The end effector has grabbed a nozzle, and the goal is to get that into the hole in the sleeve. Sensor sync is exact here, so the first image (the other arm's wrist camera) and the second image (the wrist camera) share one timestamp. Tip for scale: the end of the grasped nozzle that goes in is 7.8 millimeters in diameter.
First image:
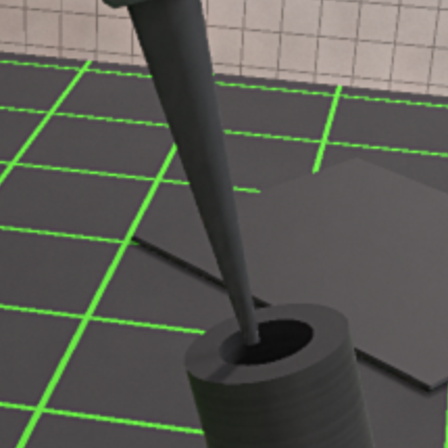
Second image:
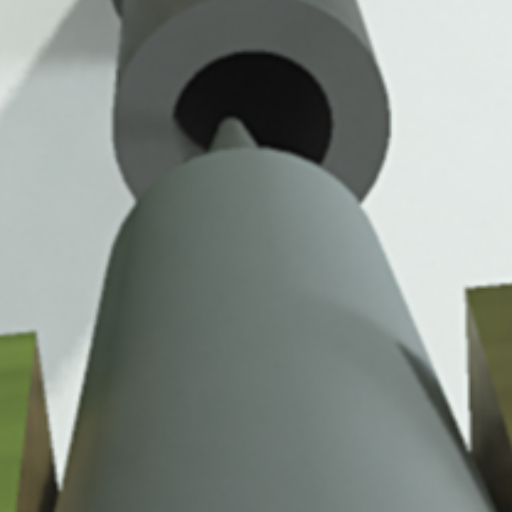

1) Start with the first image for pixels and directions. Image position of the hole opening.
[265, 341]
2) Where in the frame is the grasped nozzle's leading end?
[252, 342]
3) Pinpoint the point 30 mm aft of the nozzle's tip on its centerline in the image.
[182, 71]
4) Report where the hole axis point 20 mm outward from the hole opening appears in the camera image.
[224, 171]
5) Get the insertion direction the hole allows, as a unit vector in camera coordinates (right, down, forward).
[0.25, 0.86, 0.45]
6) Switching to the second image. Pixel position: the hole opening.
[252, 127]
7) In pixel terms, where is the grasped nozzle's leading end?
[231, 130]
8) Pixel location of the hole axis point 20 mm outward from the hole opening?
[267, 263]
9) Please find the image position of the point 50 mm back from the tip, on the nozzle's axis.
[254, 368]
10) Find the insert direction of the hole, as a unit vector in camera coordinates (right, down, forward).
[-0.07, -0.23, 0.97]
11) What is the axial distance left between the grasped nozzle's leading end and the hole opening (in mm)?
0.3 mm
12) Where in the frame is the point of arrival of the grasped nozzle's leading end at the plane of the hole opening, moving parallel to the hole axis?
[230, 128]
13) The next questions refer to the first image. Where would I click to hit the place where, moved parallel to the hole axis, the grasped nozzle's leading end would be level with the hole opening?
[253, 345]
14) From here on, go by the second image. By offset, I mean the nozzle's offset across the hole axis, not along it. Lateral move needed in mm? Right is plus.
1.4 mm
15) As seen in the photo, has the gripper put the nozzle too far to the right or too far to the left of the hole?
It has put it too far to the left.
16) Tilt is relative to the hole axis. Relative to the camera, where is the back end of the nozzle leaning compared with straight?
Toward the camera
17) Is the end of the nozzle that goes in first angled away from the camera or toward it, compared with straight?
away
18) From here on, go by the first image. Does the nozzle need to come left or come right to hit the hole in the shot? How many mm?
Right, 1.4 mm
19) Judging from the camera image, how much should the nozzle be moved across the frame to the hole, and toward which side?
1.4 mm toward the right
